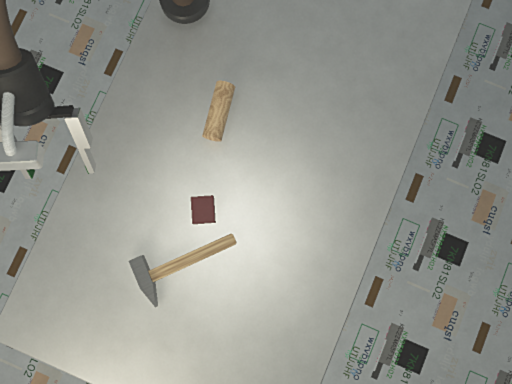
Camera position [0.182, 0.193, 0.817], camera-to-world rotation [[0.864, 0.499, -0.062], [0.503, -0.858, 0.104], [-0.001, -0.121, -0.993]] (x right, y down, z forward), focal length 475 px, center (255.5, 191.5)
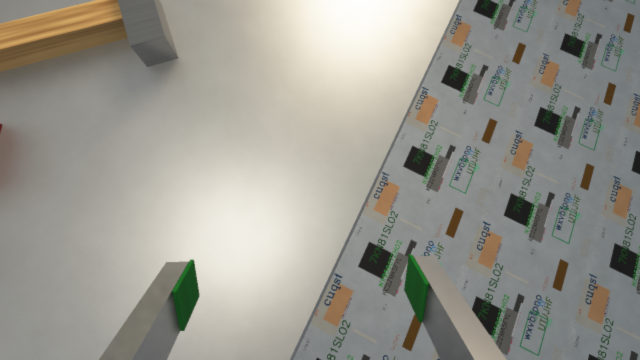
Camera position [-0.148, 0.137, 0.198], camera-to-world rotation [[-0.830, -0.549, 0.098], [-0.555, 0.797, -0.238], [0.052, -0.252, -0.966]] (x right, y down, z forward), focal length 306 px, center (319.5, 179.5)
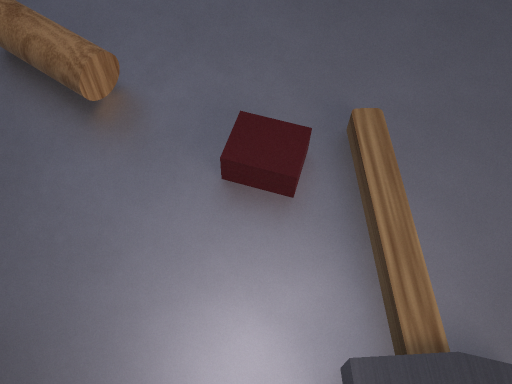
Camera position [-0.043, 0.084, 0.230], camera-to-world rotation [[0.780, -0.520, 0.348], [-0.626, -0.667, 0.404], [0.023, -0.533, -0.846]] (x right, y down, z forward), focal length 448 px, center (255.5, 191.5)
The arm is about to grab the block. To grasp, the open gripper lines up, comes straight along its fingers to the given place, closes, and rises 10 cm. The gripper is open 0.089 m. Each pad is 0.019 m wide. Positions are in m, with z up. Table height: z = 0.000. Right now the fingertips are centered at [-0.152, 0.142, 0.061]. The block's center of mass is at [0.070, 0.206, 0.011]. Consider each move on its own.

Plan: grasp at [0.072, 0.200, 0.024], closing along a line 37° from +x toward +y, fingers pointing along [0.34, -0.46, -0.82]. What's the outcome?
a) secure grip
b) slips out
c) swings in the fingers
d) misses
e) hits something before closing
a

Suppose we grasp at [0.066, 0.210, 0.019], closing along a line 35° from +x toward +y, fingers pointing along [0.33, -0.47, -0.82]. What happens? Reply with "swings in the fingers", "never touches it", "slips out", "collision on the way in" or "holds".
holds

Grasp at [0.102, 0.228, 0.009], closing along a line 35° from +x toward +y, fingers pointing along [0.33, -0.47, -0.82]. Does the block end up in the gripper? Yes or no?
No
